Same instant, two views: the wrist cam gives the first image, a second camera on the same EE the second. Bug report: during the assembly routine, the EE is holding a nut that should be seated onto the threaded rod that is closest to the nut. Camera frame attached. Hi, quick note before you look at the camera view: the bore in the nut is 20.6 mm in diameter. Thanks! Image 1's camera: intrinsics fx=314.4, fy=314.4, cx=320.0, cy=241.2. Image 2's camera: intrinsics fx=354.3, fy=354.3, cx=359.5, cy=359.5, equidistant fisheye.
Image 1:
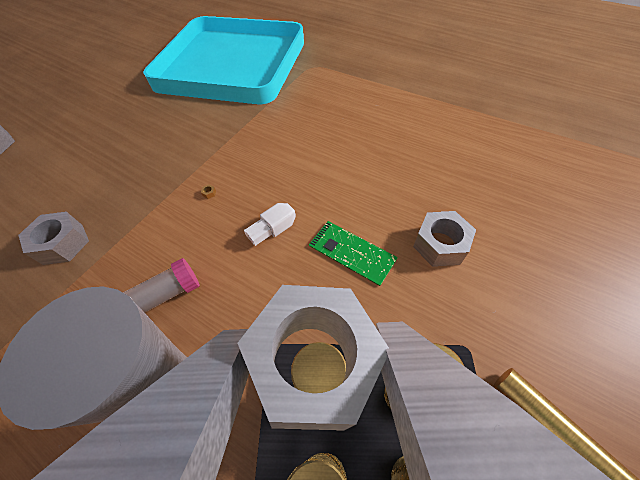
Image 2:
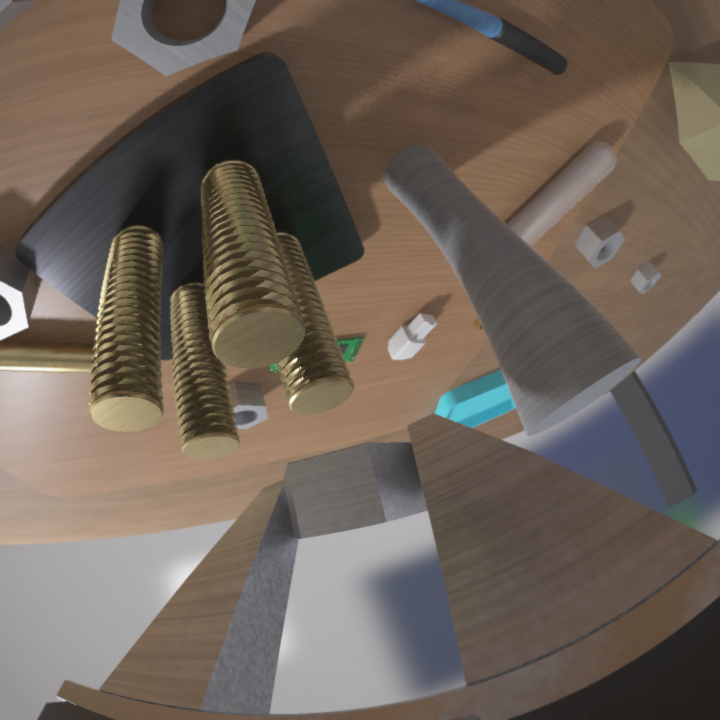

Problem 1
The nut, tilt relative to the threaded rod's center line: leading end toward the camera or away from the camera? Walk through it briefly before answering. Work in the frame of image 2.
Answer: Leading end at [347, 461]
10 mm back along its center line: [356, 499]
If it were straight, that would be at [360, 497]
The difference has a component of 0.4 px away from the camera
At about 0.56 px/mm, that's 0.4 / 0.56 = 0.7 mm
Its rear end leans asin(0.7 / 10) = 4° that way, so its leading end points toward the camera
Answer: Toward

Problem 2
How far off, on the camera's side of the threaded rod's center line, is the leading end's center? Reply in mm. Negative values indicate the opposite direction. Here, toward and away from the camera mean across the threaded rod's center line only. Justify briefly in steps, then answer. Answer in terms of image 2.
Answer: Leading end at [347, 461], threaded rod at [322, 398]
Gap along the axis ≈ 19.9 mm
Pushed straight on, it lands at [324, 394]
Its miss has a component of 3.5 px toward the camera
Scale that way ≈ 1.54 px/mm
Offset = 3.5 / 1.54 = 2.3 mm
Answer: 2.3

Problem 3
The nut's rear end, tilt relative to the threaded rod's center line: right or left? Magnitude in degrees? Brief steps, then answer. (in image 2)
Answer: Leading end at [347, 461]
10 mm back along its center line: [356, 499]
If it were straight, that would be at [360, 497]
The difference has a component of 5.0 px left
At about 4.06 px/mm, that's 5.0 / 4.06 = 1.2 mm
Its rear end leans asin(1.2 / 10) = 7° that way, so its leading end points right
Answer: Left, 7 degrees
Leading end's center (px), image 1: [310, 364]
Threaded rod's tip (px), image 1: [318, 370]
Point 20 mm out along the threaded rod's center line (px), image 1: [315, 356]
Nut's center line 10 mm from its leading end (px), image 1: [313, 354]
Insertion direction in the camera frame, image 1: [0.05, 0.53, 0.84]
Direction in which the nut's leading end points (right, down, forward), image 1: [-0.09, 0.57, 0.82]
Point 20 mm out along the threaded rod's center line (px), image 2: [345, 464]
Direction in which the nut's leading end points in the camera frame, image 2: [-0.22, -0.88, 0.43]
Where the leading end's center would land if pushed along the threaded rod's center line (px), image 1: [314, 376]

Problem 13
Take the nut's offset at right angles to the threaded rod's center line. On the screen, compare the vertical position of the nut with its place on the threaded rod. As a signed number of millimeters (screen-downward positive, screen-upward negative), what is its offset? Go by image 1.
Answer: +2.0 mm

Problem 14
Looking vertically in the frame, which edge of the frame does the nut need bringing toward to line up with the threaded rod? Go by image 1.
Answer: The top edge
